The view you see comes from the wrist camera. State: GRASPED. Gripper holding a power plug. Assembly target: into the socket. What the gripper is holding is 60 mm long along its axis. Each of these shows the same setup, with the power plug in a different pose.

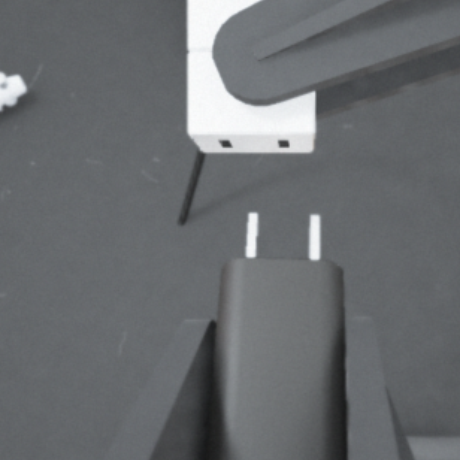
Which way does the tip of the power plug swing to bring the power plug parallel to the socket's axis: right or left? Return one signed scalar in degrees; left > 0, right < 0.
2

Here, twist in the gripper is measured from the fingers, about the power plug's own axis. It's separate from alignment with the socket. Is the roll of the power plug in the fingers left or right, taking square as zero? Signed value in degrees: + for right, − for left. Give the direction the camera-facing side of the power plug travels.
6

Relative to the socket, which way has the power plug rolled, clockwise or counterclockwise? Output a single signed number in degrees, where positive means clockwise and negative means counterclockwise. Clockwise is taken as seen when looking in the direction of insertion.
3

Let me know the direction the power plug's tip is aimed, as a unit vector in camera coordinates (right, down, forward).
[-0.01, -0.87, 0.50]

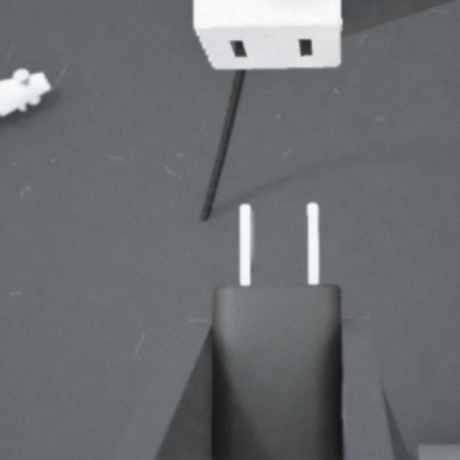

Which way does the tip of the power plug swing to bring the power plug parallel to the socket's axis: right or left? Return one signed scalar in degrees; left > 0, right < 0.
0

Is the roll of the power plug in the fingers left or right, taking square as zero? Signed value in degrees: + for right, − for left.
0

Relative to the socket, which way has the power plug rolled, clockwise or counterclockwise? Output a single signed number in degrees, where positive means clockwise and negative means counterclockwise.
0

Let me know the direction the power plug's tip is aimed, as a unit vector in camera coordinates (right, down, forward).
[-0.01, -0.99, 0.12]

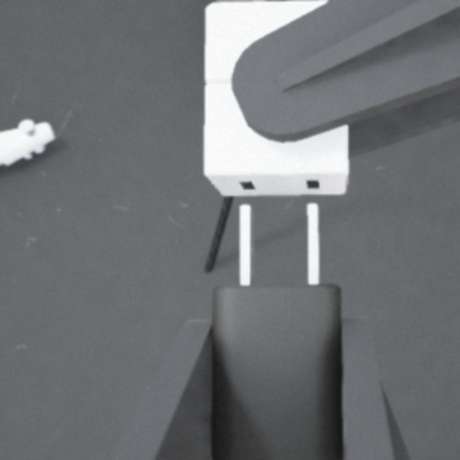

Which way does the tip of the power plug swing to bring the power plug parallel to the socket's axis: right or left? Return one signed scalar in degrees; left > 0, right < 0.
0

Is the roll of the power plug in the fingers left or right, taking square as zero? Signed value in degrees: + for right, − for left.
0

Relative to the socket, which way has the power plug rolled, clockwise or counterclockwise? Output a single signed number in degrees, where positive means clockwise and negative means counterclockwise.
0

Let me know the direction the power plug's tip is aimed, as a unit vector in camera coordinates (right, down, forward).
[-0.01, -0.99, 0.12]

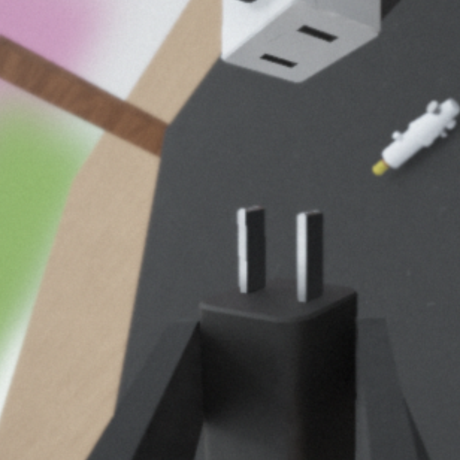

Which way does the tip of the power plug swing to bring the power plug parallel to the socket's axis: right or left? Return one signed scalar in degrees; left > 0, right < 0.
-1

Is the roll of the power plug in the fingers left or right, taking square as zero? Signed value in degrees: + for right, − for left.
-29

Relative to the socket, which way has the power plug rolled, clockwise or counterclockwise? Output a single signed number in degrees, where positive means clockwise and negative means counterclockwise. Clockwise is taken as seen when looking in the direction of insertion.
25

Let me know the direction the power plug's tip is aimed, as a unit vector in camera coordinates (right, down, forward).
[0.00, -0.98, -0.19]
